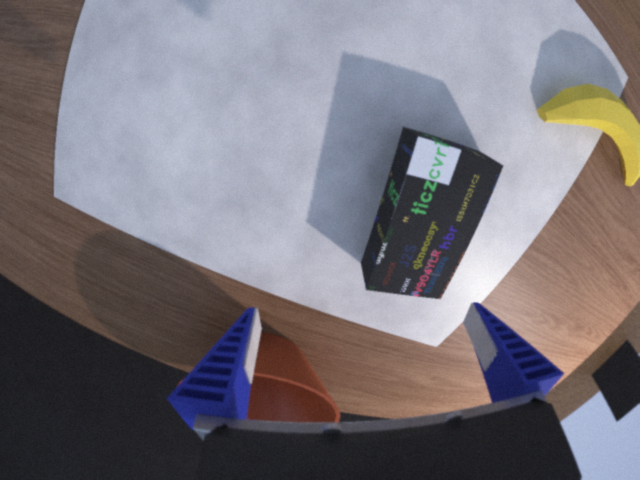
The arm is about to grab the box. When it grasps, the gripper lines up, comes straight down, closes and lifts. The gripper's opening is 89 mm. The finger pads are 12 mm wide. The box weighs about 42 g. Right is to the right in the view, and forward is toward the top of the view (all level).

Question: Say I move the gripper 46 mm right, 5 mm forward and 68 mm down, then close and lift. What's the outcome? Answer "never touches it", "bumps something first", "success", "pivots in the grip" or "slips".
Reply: success

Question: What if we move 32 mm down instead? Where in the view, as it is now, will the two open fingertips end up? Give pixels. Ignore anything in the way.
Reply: (270, 271) and (444, 269)

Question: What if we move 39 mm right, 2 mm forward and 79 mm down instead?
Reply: (342, 221) and (471, 222)

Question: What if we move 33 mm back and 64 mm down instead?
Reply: (281, 281) and (416, 280)

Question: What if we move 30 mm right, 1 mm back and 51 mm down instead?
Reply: (328, 251) and (476, 250)

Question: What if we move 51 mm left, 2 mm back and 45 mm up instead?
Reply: (112, 397) and (364, 424)

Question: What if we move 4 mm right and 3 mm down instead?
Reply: (269, 314) and (471, 307)

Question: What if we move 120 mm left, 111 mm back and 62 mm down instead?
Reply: (157, 345) and (251, 354)

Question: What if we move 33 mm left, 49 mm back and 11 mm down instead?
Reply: (218, 360) and (377, 363)
